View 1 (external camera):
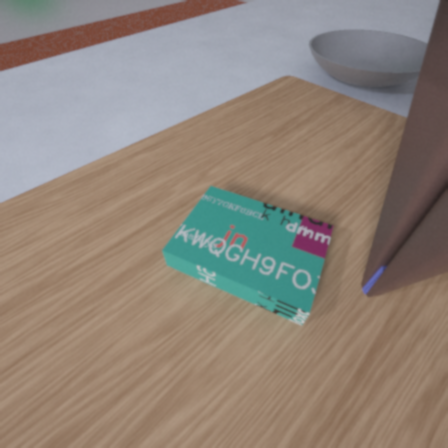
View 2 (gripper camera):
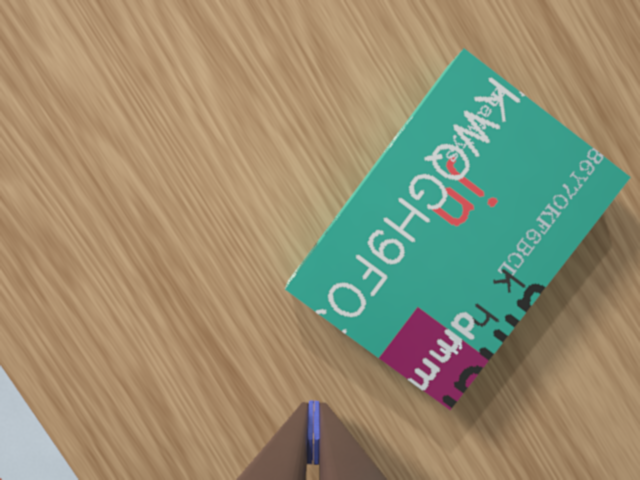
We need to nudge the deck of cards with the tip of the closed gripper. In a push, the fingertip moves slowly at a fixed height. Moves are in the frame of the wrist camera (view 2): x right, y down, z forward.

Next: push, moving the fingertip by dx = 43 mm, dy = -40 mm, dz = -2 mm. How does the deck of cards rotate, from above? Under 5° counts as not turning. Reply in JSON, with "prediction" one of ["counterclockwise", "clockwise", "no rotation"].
{"prediction": "counterclockwise"}

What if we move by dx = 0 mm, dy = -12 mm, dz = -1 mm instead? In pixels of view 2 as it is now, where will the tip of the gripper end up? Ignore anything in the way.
[313, 374]
